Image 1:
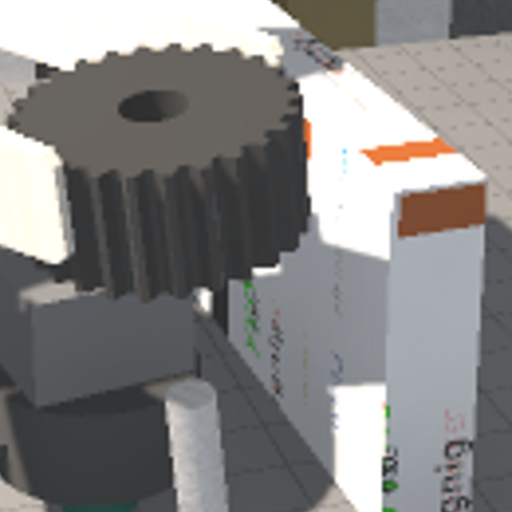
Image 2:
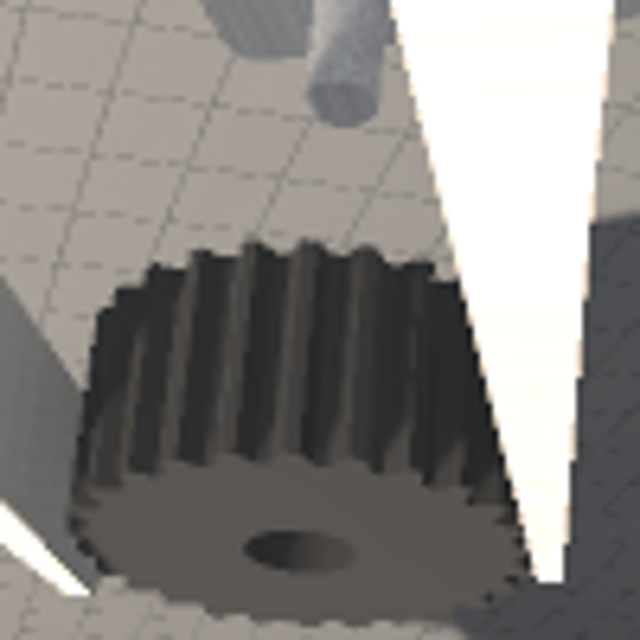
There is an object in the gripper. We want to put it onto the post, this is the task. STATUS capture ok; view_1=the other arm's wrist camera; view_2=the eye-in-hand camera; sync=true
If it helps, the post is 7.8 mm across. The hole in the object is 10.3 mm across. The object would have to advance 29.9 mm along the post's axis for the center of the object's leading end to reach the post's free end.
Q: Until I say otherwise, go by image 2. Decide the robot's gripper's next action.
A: It's lined up and straight, so push it straight on.
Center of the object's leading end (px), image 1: [167, 224]
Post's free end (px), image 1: [190, 394]
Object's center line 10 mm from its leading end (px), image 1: [160, 164]
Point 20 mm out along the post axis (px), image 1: [177, 283]
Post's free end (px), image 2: [341, 105]
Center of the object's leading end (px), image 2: [316, 358]
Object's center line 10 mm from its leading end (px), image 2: [308, 455]
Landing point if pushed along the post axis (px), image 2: [339, 101]
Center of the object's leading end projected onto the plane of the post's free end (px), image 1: [187, 393]
